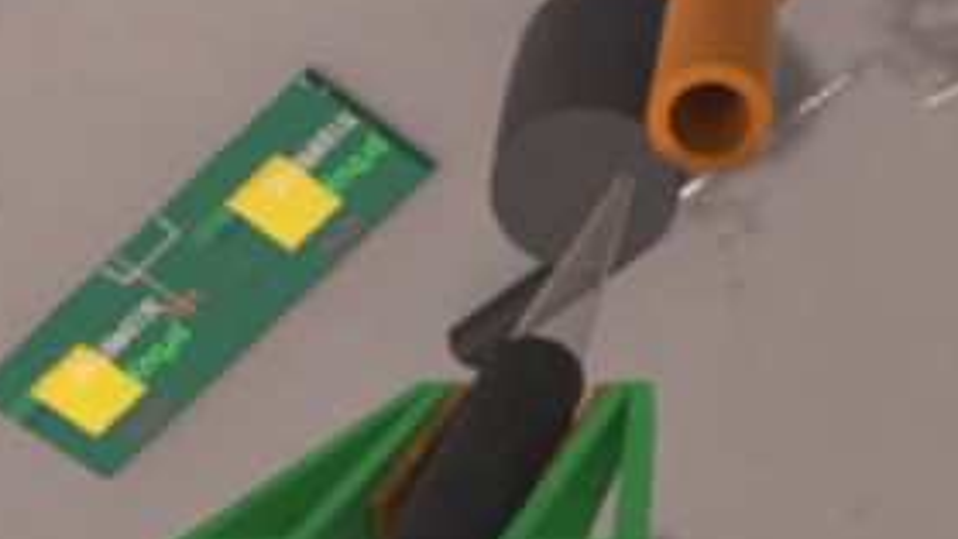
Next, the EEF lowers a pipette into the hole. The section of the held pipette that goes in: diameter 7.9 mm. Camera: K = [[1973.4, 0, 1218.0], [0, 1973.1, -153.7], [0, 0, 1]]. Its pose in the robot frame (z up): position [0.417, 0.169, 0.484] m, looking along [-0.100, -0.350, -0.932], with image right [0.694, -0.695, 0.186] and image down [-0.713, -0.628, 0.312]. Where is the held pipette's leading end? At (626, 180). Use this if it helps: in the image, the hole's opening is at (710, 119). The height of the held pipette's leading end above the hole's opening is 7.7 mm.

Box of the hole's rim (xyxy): [667, 81, 752, 156]
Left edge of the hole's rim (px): (667, 114)
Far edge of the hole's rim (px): (703, 156)
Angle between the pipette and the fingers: 7 degrees
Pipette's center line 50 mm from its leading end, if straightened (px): (575, 436)
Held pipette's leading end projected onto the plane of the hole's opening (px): (632, 149)
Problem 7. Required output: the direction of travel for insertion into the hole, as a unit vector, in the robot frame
[0.00, 0.00, -1.00]
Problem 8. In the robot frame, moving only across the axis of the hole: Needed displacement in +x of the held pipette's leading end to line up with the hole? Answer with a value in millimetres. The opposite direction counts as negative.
+8.8
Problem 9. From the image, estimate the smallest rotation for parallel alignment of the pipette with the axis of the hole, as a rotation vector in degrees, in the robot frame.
[7, -1, 0]
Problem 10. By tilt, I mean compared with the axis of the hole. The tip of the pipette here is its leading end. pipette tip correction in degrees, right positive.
-5
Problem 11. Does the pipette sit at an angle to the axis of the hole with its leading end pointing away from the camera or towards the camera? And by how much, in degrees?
Away, 5 degrees
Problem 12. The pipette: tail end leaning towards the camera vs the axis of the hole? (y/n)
Yes
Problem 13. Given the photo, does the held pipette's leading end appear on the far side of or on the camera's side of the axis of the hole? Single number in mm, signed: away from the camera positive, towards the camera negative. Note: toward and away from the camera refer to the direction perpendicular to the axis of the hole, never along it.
+5.1
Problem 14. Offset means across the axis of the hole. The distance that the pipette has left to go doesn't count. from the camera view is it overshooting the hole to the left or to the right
to the left
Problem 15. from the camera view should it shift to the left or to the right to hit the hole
to the right
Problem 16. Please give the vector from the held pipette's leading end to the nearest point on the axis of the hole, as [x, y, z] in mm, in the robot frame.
[8.8, -4.3, 0.0]
